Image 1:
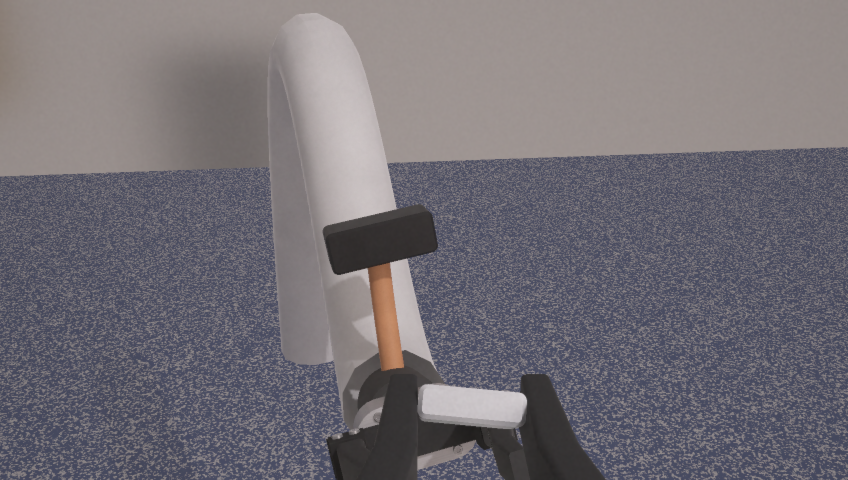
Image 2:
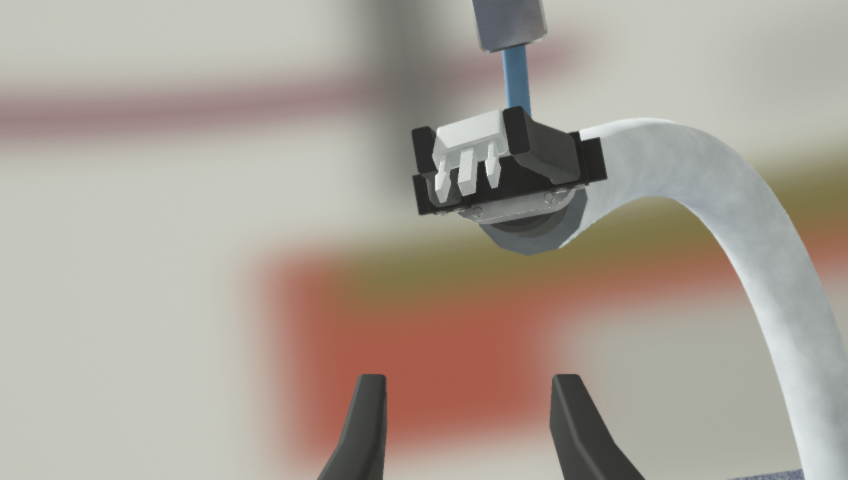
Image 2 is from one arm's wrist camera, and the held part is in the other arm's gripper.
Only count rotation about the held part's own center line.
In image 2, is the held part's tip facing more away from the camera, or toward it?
Toward
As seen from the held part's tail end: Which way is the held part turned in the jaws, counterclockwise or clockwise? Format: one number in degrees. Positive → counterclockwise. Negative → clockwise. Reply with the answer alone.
-5.2
